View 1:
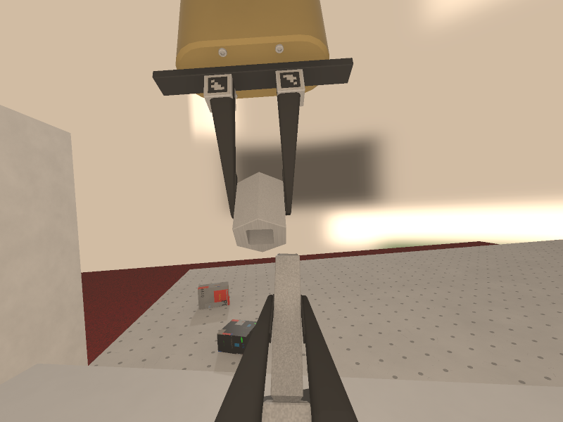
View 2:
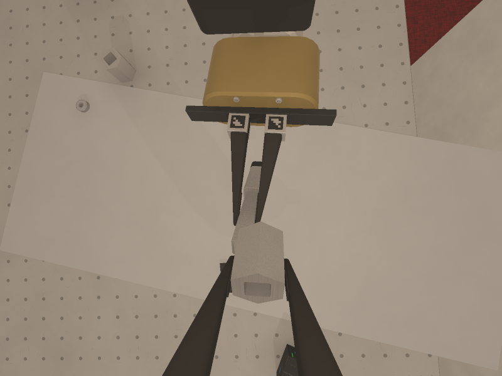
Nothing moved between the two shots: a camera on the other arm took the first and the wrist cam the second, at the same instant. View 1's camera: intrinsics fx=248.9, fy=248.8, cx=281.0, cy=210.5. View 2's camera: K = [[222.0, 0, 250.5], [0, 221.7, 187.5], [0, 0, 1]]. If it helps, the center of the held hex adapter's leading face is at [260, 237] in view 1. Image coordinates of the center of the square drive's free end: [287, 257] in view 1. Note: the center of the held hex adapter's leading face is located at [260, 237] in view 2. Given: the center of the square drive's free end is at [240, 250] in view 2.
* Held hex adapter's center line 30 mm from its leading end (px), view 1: [261, 193]
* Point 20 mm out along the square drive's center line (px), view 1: [287, 225]
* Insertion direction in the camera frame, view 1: [-0.02, 0.82, -0.57]
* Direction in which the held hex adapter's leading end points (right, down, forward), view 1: [0.04, 0.76, -0.64]
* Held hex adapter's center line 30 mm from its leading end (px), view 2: [257, 285]
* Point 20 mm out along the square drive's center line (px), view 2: [234, 276]
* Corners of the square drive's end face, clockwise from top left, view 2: [232, 243], [248, 245], [248, 256], [233, 254]
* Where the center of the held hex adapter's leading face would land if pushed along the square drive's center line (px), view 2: [261, 234]
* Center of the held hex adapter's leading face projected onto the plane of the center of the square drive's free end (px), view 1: [260, 242]

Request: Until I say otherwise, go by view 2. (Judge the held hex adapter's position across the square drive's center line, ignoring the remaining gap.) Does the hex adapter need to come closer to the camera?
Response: No.

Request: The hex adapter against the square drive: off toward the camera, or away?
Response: toward the camera

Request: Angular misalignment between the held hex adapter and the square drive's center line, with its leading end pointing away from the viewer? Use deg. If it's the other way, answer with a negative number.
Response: -5

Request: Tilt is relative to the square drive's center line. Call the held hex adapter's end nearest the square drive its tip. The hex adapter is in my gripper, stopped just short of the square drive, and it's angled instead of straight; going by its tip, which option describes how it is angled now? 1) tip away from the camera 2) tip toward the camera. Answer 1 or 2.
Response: 2

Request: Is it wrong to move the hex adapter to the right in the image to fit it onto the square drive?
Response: Yes

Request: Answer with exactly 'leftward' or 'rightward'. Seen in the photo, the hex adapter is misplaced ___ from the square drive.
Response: rightward

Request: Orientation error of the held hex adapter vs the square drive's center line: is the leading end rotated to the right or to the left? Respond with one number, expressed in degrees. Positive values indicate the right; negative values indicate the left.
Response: -4

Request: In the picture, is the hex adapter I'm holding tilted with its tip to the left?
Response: Yes
